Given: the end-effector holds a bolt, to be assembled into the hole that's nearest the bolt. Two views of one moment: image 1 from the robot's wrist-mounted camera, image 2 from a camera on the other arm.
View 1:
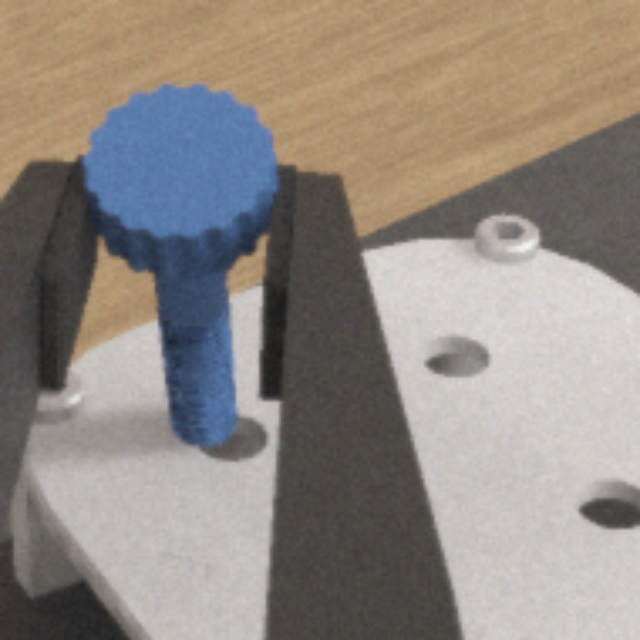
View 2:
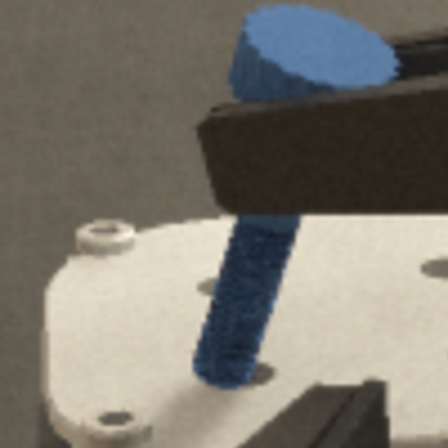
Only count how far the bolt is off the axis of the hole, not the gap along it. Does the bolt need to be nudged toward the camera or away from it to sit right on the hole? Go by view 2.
Away from it
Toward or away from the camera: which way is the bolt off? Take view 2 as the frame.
Toward the camera
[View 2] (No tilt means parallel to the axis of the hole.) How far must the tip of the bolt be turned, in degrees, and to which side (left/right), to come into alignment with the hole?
17 degrees, right
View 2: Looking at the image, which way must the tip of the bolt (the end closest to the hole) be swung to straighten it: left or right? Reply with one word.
right
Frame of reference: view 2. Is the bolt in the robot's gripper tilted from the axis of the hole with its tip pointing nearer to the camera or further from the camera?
Further
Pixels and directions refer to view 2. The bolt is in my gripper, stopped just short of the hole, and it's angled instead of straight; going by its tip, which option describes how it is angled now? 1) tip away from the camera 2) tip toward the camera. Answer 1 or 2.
1
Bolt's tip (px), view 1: (203, 419)
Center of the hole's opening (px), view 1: (231, 437)
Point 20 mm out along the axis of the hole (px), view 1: (233, 205)
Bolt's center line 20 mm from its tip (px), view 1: (189, 262)
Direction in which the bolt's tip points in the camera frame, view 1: [0.02, 0.63, 0.78]
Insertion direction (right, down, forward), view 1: [-0.02, 0.86, 0.50]
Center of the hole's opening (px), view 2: (243, 374)
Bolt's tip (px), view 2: (221, 372)
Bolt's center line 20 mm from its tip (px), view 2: (283, 170)
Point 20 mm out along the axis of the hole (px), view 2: (226, 145)
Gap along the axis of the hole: 1.0 mm
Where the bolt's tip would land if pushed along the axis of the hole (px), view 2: (222, 383)
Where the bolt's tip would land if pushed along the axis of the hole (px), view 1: (203, 429)
